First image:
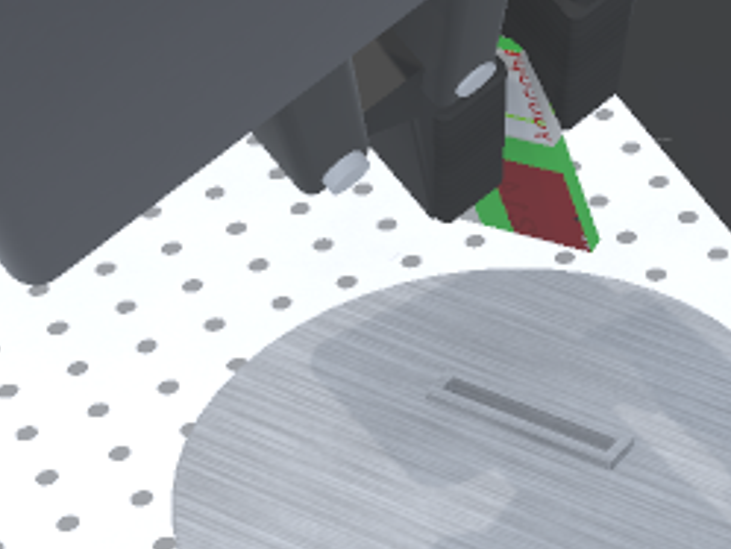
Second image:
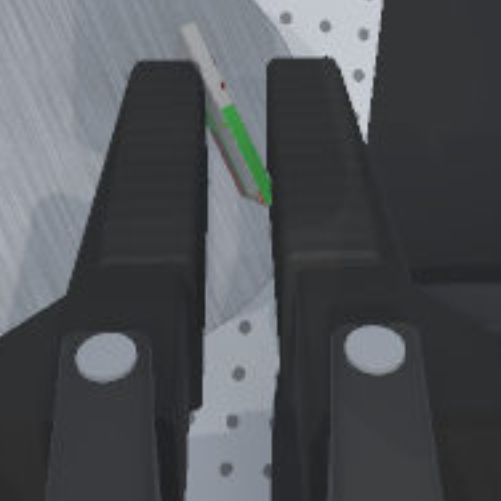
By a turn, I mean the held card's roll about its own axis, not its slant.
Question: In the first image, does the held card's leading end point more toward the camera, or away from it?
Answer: away
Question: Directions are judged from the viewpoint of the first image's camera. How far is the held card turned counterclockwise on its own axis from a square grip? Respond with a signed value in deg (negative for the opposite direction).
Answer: 25
